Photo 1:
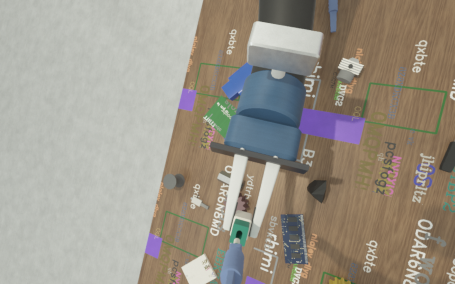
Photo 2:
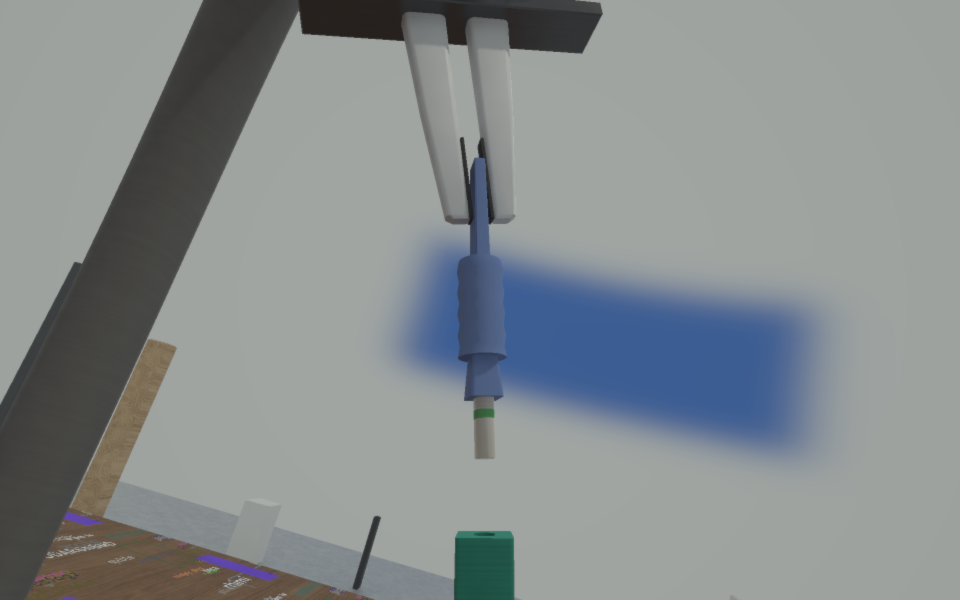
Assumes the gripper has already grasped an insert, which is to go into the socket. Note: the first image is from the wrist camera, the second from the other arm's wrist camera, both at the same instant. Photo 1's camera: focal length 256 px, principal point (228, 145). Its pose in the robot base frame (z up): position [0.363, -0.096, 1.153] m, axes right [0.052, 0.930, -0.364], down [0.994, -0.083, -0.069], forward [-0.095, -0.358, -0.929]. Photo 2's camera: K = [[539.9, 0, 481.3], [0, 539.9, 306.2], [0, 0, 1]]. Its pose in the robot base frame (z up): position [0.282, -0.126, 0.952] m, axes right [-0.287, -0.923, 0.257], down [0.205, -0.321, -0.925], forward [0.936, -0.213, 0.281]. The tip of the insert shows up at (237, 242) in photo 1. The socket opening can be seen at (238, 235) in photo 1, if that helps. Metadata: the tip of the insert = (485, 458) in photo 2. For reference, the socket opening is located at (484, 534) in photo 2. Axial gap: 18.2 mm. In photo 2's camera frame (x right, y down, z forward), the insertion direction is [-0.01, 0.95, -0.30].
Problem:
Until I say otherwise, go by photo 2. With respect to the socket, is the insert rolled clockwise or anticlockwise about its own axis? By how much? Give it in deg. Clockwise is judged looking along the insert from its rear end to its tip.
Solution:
anticlockwise, 13°

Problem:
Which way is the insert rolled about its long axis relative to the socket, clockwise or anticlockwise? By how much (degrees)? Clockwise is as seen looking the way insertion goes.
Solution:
anticlockwise, 13°

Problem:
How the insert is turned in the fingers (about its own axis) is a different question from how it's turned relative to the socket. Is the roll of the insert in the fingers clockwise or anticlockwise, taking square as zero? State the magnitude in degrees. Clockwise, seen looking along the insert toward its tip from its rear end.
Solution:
0°

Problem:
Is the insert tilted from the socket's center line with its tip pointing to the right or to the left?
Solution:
right

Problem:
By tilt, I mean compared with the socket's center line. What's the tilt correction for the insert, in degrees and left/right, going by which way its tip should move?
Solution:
2° left

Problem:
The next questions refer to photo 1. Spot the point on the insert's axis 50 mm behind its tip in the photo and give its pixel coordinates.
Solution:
(231, 274)

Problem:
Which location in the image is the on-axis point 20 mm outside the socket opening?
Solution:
(236, 243)

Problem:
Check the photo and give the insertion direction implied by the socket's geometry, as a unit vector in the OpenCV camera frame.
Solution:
[0.13, 0.01, 0.99]

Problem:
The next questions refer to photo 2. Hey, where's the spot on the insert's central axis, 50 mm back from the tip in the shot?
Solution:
(480, 279)

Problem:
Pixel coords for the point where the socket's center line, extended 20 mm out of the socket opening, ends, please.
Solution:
(484, 451)

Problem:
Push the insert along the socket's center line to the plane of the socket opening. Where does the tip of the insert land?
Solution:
(484, 534)

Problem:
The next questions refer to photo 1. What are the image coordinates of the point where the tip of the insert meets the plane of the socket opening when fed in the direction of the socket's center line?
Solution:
(238, 235)

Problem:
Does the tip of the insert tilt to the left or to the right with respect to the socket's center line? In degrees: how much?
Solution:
left, 2°

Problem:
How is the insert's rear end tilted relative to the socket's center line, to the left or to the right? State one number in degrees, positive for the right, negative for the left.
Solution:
2
